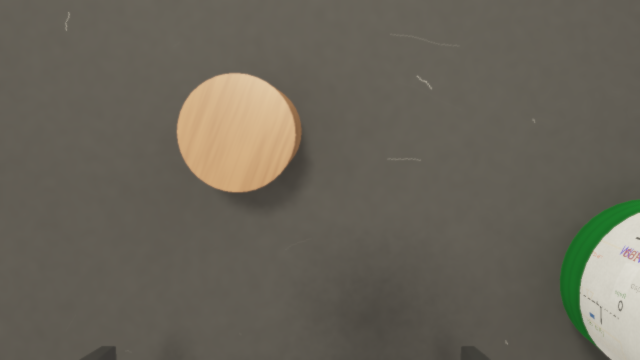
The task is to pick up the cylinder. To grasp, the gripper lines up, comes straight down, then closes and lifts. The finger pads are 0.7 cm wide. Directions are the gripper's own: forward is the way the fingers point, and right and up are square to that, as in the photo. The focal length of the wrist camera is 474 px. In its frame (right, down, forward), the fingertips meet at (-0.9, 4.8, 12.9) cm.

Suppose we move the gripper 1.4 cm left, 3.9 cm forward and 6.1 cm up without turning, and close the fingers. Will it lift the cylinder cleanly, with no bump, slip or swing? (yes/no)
yes

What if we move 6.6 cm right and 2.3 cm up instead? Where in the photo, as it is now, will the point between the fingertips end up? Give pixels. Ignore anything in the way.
(534, 275)

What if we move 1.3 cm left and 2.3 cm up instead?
(239, 275)
